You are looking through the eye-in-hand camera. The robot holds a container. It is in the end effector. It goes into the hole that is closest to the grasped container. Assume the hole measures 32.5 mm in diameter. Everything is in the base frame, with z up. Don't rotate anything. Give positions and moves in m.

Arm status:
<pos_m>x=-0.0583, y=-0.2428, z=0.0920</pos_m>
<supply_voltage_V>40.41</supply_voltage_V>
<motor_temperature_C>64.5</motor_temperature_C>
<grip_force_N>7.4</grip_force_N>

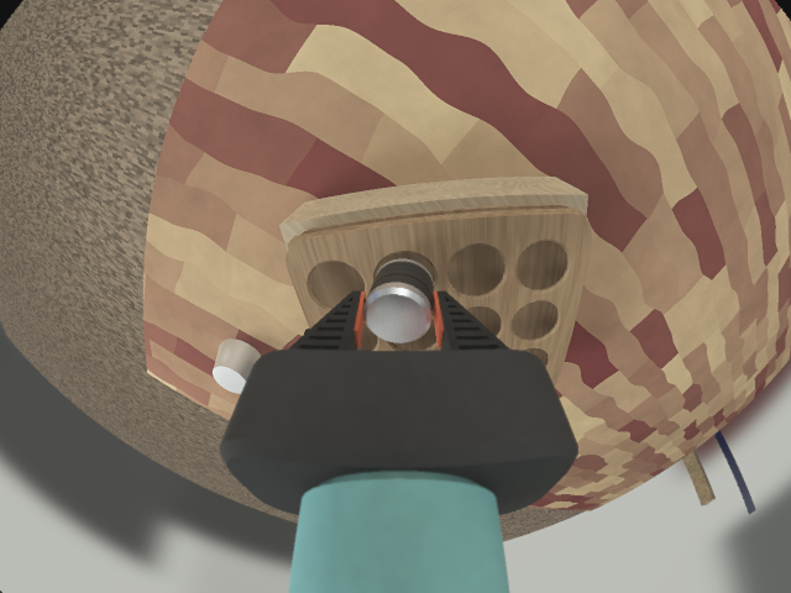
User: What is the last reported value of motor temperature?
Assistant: 64.5 C
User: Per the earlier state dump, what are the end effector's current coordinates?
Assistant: x=-0.0583, y=-0.2428, z=0.0920
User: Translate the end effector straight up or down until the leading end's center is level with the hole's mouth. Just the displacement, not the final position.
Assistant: x=0.0000, y=0.0000, z=-0.0069
